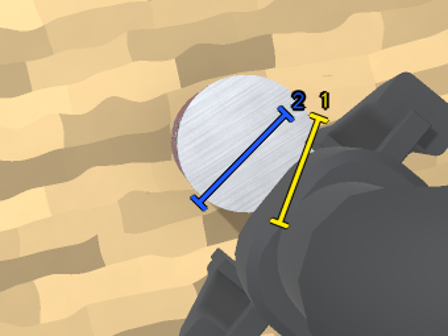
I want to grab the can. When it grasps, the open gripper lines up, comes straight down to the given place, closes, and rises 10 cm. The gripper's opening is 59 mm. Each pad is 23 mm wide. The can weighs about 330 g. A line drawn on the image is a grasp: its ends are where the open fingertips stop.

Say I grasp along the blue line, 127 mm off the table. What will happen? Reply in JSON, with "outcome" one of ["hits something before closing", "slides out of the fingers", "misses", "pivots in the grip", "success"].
{"outcome": "misses"}
